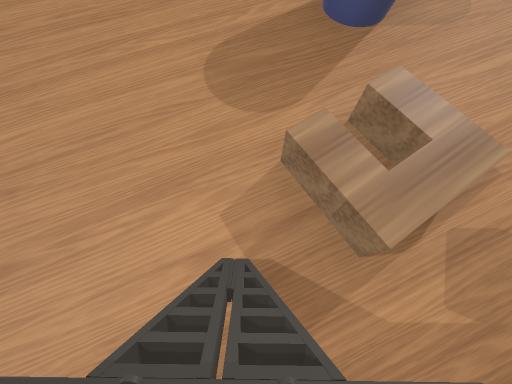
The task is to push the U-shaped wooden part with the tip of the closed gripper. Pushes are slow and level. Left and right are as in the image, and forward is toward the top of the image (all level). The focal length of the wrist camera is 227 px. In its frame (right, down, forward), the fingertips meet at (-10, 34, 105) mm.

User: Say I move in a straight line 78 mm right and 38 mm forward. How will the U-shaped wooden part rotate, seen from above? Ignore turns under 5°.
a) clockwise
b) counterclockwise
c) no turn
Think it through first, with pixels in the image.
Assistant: The push goes from (235, 264) to (386, 189).
In the image, it goes mostly right.
The center of mass is at (386, 162). Projected to the push's height, it's at (382, 165).
The push's line passes below the center of mass.
Pushing right, below the center of mass, turns it counterclockwise.
Answer: b

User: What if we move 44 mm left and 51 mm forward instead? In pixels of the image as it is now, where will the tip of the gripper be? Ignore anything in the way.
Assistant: (158, 166)

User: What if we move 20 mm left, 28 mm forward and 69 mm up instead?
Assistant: (127, 112)

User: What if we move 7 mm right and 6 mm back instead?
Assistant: (250, 279)

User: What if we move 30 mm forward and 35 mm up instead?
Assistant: (229, 170)
